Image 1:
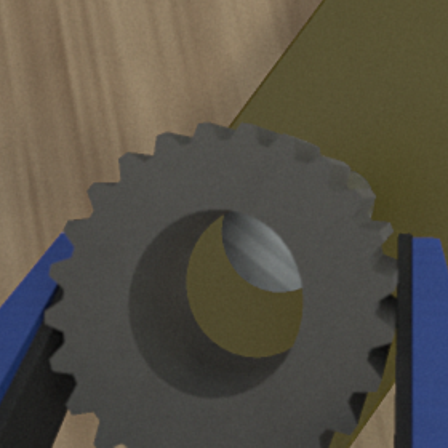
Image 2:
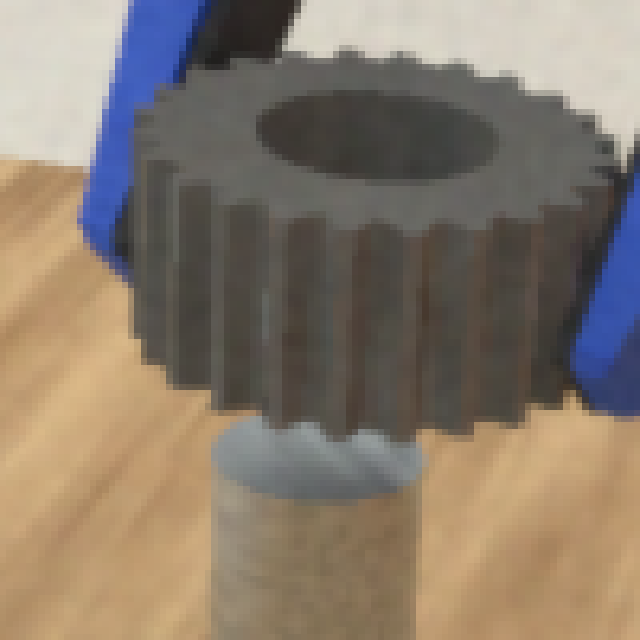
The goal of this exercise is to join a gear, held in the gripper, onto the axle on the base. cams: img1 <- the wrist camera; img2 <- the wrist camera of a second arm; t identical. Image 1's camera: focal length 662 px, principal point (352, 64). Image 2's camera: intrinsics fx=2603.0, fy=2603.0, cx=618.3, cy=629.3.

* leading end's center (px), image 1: (256, 279)
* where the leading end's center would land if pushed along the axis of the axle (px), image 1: (271, 269)
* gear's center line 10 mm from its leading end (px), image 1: (225, 295)
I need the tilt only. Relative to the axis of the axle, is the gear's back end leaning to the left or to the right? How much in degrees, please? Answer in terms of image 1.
1 degree left
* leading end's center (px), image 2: (368, 333)
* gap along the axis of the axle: 6.9 mm
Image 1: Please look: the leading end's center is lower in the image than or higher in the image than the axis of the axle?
lower
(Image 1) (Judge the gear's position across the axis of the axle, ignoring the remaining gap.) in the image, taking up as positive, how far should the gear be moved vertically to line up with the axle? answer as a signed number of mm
+4.2 mm
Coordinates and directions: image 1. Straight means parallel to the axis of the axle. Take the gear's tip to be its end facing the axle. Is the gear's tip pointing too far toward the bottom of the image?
Yes
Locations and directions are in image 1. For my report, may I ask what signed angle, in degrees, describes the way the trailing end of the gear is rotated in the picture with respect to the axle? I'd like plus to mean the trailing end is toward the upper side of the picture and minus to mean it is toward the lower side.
+2°
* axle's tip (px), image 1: (279, 230)
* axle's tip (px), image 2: (318, 454)
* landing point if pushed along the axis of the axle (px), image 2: (363, 433)
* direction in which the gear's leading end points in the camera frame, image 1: [0.12, 0.18, 0.98]
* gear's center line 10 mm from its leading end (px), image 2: (376, 181)
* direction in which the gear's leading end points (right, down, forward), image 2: [-0.10, 0.85, 0.52]
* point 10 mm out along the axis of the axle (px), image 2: (323, 304)
